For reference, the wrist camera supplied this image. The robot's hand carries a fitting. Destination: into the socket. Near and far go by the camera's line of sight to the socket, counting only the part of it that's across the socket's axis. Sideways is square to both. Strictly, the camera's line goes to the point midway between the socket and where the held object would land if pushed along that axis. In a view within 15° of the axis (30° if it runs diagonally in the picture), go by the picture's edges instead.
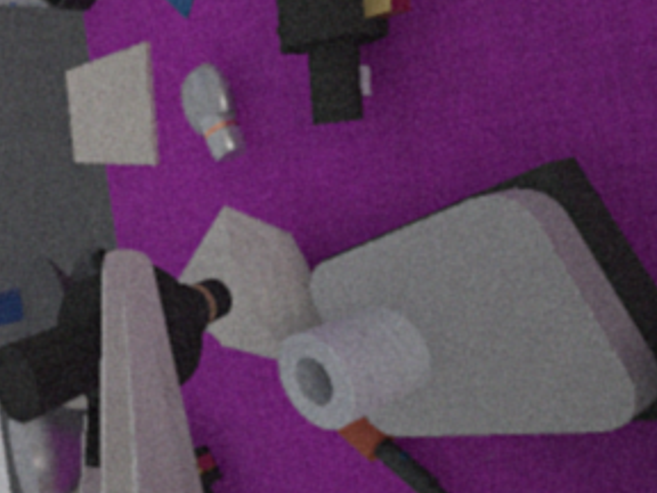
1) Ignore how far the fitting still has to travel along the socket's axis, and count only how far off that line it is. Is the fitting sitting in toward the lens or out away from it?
out

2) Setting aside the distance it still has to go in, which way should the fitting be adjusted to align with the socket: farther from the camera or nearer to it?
Nearer

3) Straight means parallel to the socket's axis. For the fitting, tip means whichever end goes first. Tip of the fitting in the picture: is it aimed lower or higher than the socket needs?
higher

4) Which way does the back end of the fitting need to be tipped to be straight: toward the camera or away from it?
The back end needs to be tipped away from the camera.

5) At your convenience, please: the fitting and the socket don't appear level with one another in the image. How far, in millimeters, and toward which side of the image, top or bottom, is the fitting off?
Toward the top, 27.9 mm

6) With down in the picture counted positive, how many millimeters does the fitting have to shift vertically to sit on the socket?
27.9 mm

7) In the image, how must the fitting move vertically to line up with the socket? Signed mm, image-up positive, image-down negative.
-27.9 mm
